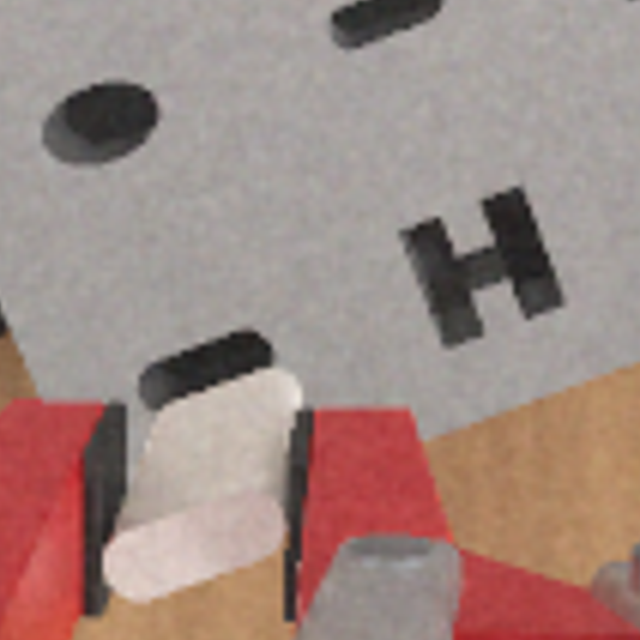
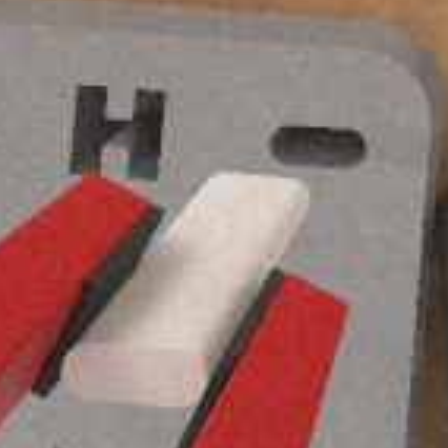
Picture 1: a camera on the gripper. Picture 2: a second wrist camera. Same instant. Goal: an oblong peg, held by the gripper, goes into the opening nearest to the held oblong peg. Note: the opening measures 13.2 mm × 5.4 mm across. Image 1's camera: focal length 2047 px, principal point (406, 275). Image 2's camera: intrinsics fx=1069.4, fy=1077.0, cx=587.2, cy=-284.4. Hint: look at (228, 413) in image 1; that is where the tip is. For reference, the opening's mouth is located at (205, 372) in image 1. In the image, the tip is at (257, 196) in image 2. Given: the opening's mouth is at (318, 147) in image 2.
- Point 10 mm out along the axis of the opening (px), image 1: (196, 404)
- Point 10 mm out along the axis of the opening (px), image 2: (299, 175)
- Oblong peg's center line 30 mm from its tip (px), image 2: (156, 342)
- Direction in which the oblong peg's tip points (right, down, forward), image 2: [0.00, 0.00, 1.00]
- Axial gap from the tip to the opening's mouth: 16.8 mm
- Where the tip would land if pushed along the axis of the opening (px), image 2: (292, 145)
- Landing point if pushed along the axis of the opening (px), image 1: (240, 359)
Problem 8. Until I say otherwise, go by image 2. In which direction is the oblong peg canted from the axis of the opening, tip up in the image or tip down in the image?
Up
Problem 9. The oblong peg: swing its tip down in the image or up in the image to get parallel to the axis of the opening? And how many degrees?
Down, 2.2 degrees
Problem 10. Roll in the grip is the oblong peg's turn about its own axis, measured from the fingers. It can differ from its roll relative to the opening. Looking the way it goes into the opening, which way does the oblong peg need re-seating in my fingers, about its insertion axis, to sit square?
Clockwise
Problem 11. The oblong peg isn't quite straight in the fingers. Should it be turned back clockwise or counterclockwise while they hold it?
It should be turned back clockwise, 21.7 degrees.
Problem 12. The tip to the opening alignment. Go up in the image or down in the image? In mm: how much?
Down, 0.2 mm
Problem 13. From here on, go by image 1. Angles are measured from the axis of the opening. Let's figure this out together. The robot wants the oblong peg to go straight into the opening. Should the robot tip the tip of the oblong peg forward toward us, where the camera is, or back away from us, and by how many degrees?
Forward toward us, 2.4 degrees.
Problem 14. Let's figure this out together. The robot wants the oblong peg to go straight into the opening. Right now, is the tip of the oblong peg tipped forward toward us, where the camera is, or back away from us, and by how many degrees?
Back away from us, 2.4 degrees.
